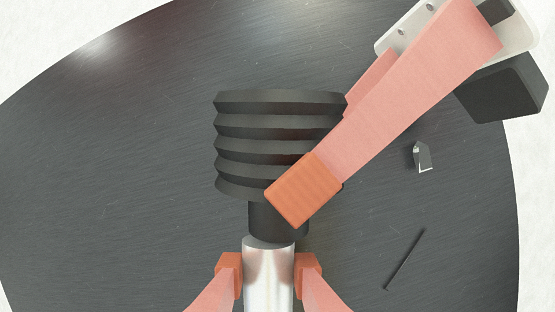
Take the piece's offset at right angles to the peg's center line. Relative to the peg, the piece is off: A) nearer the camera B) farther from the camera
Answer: B

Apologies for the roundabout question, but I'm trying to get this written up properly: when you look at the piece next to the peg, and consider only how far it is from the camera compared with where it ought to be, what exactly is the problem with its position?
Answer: It's too far from the camera

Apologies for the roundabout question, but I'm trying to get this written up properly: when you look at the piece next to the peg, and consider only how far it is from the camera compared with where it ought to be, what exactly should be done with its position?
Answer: Move it closer to the camera

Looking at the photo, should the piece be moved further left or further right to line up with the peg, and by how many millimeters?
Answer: Further left, 4.8 mm

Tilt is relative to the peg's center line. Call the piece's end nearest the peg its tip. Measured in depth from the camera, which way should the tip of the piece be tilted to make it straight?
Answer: Toward the camera

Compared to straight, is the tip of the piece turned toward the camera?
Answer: No

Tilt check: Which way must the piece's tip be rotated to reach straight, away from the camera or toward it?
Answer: The tip must be rotated 9° toward the camera.
